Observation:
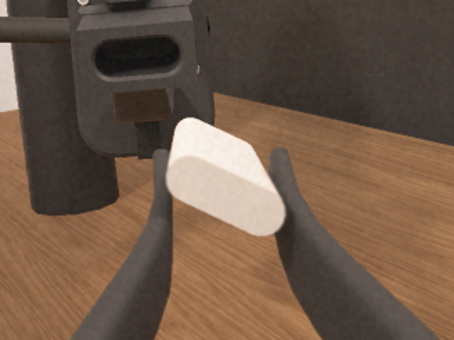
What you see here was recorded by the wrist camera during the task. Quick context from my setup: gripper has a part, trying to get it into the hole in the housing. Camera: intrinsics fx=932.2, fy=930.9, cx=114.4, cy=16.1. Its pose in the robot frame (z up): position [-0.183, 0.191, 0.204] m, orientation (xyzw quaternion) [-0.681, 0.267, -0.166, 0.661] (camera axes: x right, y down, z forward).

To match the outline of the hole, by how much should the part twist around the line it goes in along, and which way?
Anticlockwise, 29.7°.

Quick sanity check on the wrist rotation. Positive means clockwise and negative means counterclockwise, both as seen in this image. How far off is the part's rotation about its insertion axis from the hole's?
29.7°
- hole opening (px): [137, 58]

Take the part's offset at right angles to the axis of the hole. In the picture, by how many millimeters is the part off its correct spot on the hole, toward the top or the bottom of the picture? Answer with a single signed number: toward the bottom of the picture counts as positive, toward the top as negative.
+20 mm

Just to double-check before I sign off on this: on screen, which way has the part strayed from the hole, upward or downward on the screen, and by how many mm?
Downward, 20 mm

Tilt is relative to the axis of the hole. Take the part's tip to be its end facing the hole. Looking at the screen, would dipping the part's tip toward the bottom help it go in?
No

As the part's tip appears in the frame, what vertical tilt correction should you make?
Tip tilted up

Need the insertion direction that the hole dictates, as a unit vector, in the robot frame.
[0.62, 0.78, 0.07]

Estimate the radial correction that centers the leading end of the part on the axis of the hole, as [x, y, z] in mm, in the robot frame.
[-15.1, 10.0, 22.9]
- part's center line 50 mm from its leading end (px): [220, 171]

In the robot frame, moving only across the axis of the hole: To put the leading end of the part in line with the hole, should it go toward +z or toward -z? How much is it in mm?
+z, 23 mm
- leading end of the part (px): [214, 145]

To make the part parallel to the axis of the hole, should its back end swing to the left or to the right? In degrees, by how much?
right, 2.9°

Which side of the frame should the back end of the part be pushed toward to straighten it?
Right

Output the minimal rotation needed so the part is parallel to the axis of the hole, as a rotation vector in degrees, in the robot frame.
[8, -6, 2]

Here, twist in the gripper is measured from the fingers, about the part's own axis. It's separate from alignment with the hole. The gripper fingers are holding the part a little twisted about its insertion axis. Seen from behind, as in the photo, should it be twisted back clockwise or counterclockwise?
Counterclockwise

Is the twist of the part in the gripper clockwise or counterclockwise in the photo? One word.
clockwise
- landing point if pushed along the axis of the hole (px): [210, 129]

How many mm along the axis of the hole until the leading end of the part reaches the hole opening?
Unclear from nearly end-on: roughly 0 to 23 mm. A look from the side would help.
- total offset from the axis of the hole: 29 mm
